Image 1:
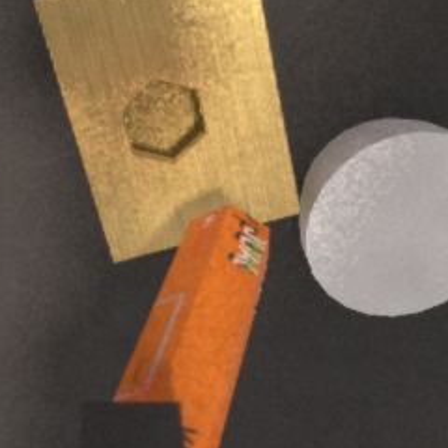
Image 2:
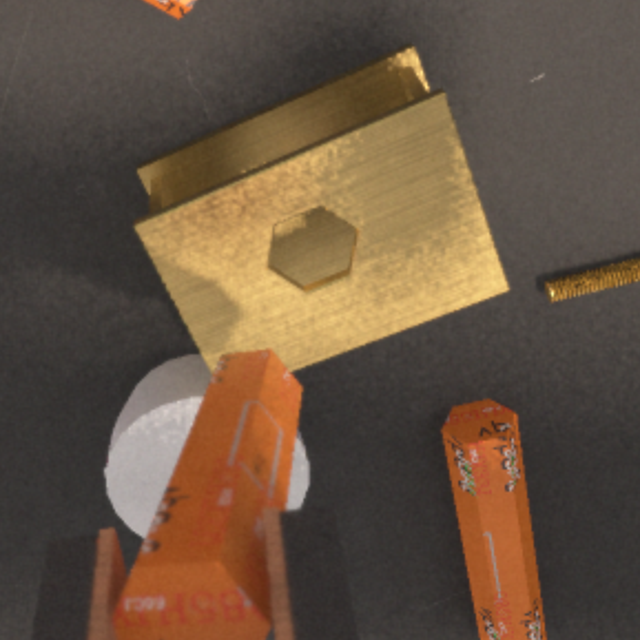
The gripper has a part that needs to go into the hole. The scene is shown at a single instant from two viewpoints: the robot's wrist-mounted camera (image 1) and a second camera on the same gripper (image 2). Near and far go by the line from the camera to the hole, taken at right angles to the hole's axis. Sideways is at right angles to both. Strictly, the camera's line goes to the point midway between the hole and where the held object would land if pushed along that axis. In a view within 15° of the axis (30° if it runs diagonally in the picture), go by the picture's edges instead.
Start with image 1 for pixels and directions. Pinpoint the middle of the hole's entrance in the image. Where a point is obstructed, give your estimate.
(165, 122)
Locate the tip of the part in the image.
(228, 244)
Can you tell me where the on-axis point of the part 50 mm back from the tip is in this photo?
(178, 388)
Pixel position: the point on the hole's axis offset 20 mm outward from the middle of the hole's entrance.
(172, 149)
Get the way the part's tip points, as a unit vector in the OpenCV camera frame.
[0.31, -0.58, 0.75]
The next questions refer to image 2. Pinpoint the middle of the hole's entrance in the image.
(313, 251)
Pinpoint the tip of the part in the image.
(252, 392)
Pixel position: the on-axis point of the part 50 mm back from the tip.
(224, 493)
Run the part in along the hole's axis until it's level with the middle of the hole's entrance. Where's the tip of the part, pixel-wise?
(241, 307)
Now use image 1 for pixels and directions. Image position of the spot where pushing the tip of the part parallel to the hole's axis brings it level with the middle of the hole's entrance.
(208, 188)
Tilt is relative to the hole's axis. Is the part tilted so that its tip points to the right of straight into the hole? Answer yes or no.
yes
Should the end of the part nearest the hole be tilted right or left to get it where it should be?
left
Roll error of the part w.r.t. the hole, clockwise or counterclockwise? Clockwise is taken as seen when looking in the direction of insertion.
clockwise
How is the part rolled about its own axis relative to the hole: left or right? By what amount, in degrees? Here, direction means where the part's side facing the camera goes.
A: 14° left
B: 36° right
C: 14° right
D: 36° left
C
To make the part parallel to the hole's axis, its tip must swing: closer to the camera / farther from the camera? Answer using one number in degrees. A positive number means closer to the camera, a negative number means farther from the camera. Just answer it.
0
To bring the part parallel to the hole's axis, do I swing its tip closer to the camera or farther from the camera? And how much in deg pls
0°
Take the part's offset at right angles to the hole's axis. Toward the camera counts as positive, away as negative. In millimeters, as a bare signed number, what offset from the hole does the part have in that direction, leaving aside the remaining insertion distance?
-20
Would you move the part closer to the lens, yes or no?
Yes
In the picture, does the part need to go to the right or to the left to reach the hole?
It needs to go to the left.
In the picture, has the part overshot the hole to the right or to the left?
It has overshot to the right.
